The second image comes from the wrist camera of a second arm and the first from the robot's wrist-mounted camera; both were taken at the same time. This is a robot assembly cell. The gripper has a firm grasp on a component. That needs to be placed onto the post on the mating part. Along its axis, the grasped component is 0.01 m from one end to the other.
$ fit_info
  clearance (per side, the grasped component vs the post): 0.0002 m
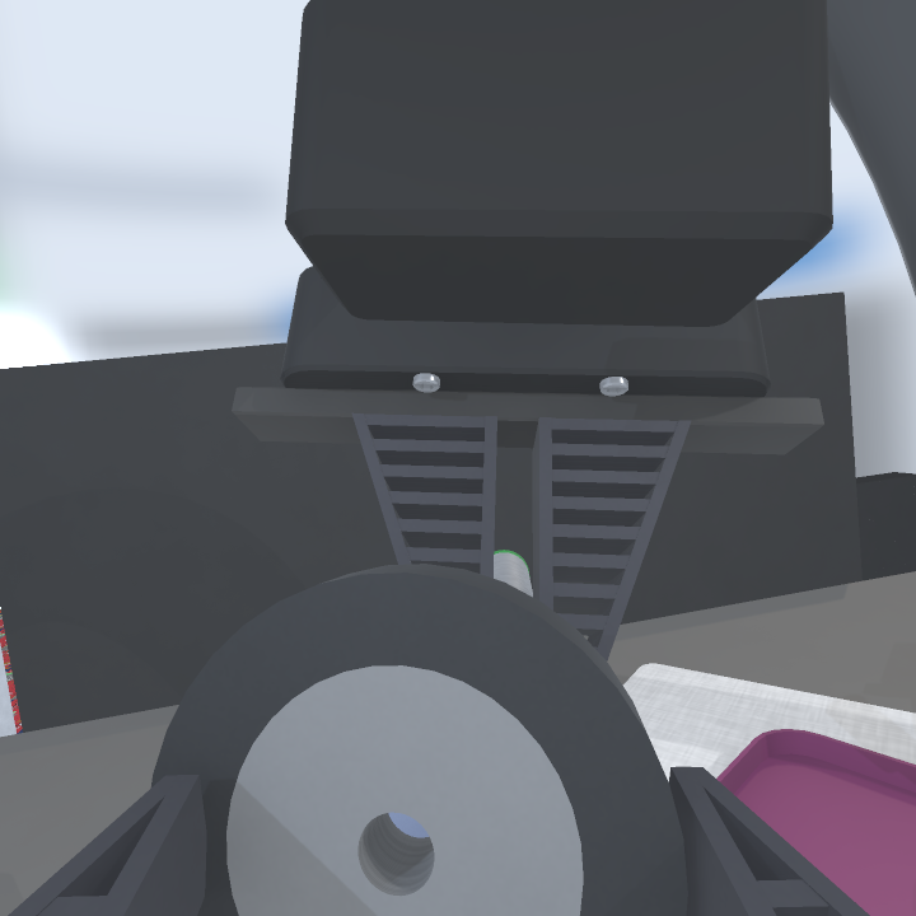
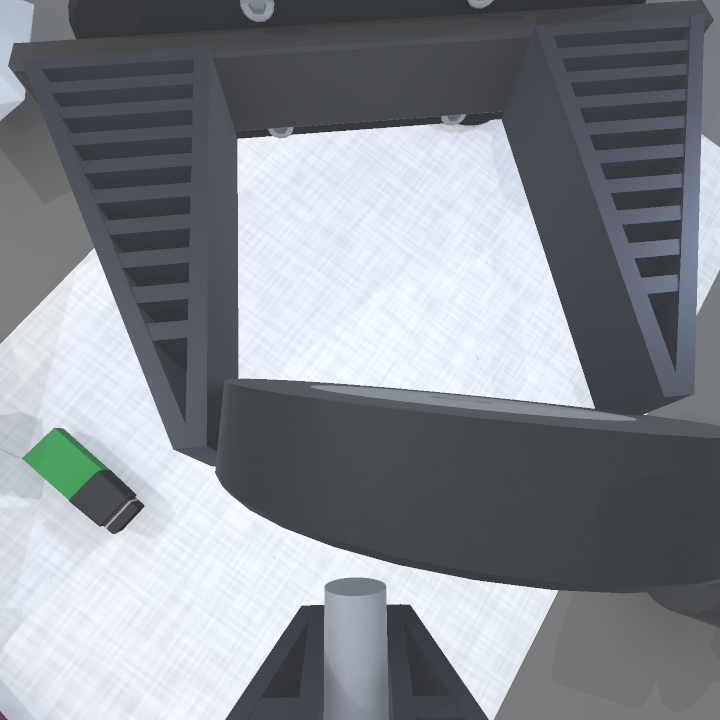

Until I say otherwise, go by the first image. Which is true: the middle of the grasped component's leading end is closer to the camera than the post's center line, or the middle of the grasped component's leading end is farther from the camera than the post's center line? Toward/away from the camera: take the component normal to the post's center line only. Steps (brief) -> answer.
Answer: The first image: leading end at [418, 802], post at [516, 766]
The second image: leading end at [453, 481], post at [355, 586]
Let g be the gap along the axis, d the offset away from the first image's camera, and s the offset to the right in the first image
s ≈ -12.3 mm
In the first image it looks 3.5 mm out along the axis: 0.56 g + 0.83 d + 0.1 s = 3.5
In the second image it looks 11.3 mm out along the axis: 0.96 g + 0.27 d + 0.01 s = 11.3
Solving: g = 12.7 mm, d = -2.9 mm
=> closer
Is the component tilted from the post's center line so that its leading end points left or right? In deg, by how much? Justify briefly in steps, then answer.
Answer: Leading end at [418, 802]
10 mm back along its center line: [396, 853]
If it were straight, that would be at [405, 871]
The difference has a component of 10.3 px left
At about 9.85 px/mm, that's 10.3 / 9.85 = 1.0 mm
Its back end leans asin(1.0 / 10) = 6° that way, so its leading end points right
=> 6° right
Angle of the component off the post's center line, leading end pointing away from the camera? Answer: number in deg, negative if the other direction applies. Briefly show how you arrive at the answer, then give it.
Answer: Leading end at [418, 802]
10 mm back along its center line: [396, 853]
If it were straight, that would be at [405, 871]
The difference has a component of 15.2 px closer to the camera
At about 9.19 px/mm, that's 15.2 / 9.19 = 1.7 mm
Its back end leans asin(1.7 / 10) = 10° that way, so its leading end points farther from the camera
=> 10
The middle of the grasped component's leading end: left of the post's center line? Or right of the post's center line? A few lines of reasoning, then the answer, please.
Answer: Leading end at [418, 802], post at [516, 766]
Gap along the axis ≈ 12.6 mm
Pushed straight on, it lands at [430, 739]
Its miss has a component of 87.4 px left
Scale that way ≈ 7.13 px/mm
Offset = 87.4 / 7.13 = 12.3 mm
=> left
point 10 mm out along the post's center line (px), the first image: [519, 818]
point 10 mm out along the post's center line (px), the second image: [354, 501]
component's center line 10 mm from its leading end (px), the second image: [460, 400]
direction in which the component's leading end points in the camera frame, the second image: [-0.09, 1.00, -0.03]
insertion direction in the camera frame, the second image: [0.01, 0.98, -0.20]
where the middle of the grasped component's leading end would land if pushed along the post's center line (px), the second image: [459, 592]
